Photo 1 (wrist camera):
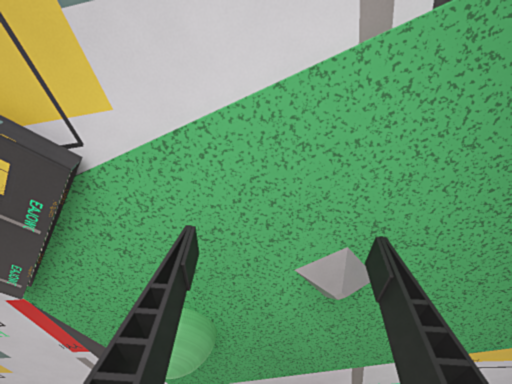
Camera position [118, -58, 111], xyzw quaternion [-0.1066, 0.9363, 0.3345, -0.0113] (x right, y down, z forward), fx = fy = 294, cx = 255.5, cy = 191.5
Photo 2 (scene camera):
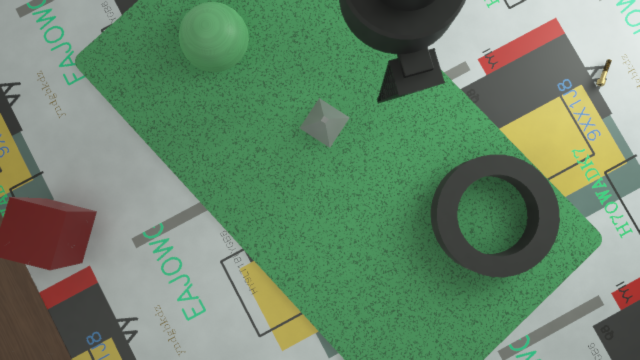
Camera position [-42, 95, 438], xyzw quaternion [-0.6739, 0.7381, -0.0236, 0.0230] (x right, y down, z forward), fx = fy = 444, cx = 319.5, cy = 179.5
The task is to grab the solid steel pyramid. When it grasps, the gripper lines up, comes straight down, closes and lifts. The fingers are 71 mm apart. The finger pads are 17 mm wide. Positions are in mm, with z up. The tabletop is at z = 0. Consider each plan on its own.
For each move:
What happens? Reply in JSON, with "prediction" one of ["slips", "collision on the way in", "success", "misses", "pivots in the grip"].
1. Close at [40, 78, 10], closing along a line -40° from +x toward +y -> {"prediction": "slips"}
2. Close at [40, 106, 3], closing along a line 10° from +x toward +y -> {"prediction": "slips"}
